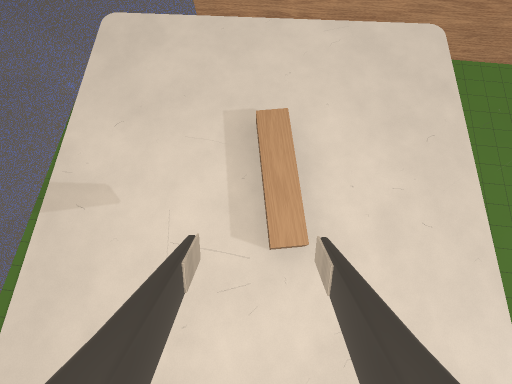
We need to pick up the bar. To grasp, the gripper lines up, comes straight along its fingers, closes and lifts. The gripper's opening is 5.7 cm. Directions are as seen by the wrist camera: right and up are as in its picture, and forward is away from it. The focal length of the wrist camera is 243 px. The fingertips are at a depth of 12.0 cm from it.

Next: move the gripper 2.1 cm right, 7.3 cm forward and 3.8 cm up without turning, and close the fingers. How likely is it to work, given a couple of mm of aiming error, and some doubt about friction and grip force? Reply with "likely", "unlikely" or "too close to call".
unlikely

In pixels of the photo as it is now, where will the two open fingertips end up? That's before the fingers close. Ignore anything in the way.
(247, 178) and (319, 179)

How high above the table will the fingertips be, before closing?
2.9 cm
